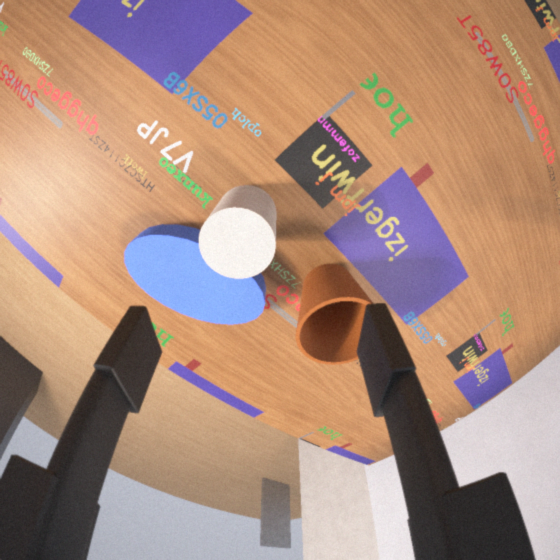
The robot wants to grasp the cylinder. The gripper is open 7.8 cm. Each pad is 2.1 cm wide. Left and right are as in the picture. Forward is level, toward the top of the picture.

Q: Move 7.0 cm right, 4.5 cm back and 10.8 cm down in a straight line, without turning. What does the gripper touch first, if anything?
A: Nothing
